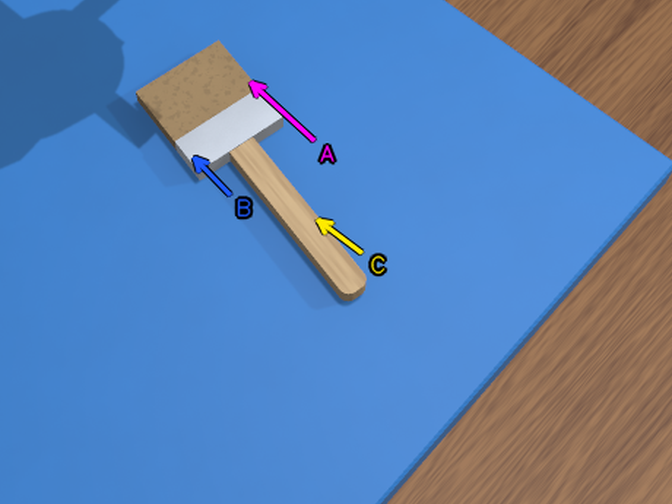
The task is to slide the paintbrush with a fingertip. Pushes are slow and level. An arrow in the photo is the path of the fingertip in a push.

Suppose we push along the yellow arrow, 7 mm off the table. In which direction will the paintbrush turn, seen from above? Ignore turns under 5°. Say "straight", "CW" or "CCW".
straight
